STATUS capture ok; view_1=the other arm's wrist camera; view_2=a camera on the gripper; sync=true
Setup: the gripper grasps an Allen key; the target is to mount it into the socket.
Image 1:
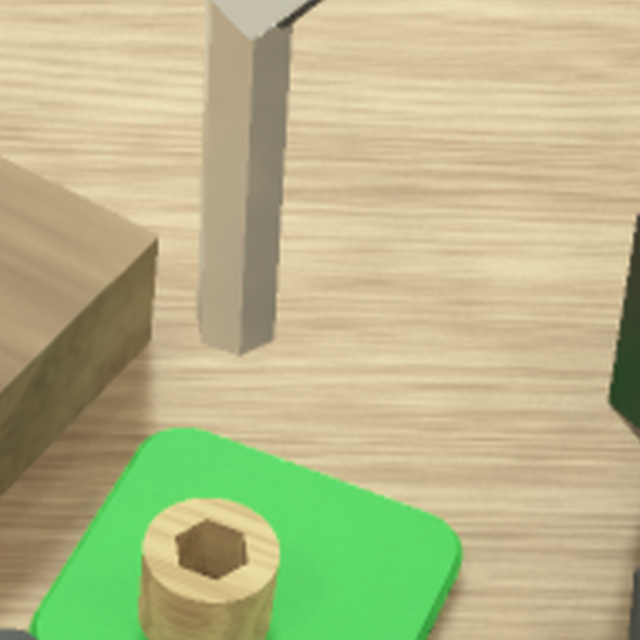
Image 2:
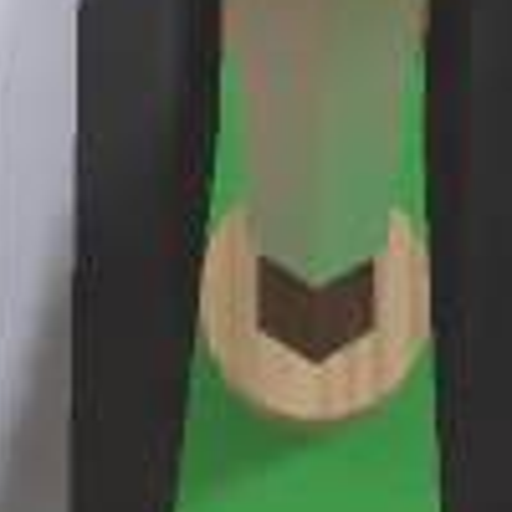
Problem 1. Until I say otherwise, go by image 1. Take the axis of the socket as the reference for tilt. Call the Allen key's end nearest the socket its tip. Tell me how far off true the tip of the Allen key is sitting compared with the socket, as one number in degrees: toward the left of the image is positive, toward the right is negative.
-3°
